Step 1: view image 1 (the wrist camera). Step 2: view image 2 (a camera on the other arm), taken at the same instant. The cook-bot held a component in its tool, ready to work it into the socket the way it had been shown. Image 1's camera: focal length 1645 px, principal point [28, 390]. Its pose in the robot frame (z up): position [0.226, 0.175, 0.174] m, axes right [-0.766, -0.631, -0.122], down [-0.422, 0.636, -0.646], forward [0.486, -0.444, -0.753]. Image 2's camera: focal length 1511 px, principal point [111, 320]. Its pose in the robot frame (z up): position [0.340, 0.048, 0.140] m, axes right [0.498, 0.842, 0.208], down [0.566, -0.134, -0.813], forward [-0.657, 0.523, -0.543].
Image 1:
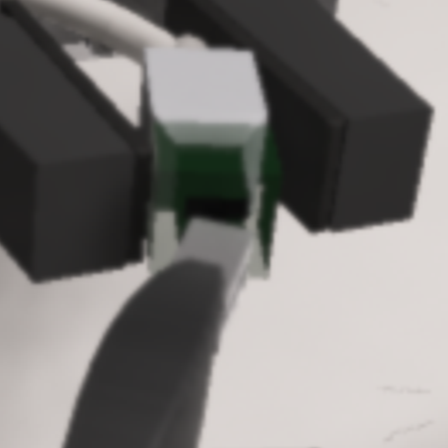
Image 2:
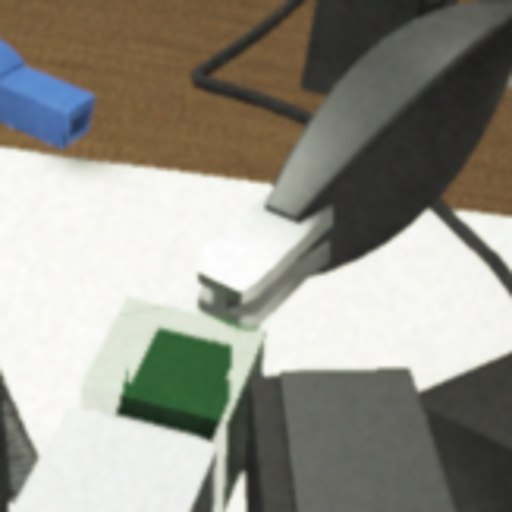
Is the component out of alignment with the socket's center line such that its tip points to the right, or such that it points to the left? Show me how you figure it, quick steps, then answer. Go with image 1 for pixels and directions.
Tip at [222, 245]
20 mm back along its center line: [153, 400]
If it were straight, that would be at [250, 408]
The difference has a component of 94.3 px to the left
At about 15.9 px/mm, that's 94.3 / 15.9 = 5.9 mm
Its tail end leans asin(5.9 / 20) = 17° that way, so its tip points to the right
So: Right
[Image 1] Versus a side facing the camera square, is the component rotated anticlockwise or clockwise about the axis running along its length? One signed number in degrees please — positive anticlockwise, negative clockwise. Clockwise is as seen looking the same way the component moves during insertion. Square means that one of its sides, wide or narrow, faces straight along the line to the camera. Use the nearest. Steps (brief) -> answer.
Across its tip, its midline runs from [198, 240] to [246, 251]
Square to the camera, that would run from [199, 236] to [244, 255]
So it's rolled about 13° anticlockwise
So: 13
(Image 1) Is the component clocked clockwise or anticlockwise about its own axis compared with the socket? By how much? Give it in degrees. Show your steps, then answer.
Across its tip, its midline runs from [198, 240] to [246, 251]
Matched to the socket, that would run from [198, 241] to [246, 250]
So it's rolled about 2° clockwise
So: Clockwise, 2°
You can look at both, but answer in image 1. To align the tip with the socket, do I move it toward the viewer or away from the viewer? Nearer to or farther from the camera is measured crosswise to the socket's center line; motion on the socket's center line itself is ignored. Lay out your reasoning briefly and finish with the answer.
Image 1: tip at [222, 245], socket at [214, 226]
Image 2: tip at [218, 300], socket at [194, 363]
Let g be the gap along the axis, d the offset away from image 1's camera, and s the offset to the right in image 1
s ≈ 0.3 mm
In image 1 it looks 1.5 mm out along the axis: 0.51 g + 0.86 d = 1.5
In image 2 it looks 4.4 mm out along the axis: 0.74 g - 0.67 d - 0.02 s = 4.4
Solving: g = 4.9 mm, d = -1.2 mm
So: Away
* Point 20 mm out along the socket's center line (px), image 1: [241, 378]
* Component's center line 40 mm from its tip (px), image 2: [503, 35]
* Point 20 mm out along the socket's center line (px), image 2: [280, 179]
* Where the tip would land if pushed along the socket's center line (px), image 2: [195, 350]
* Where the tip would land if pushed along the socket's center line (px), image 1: [216, 212]
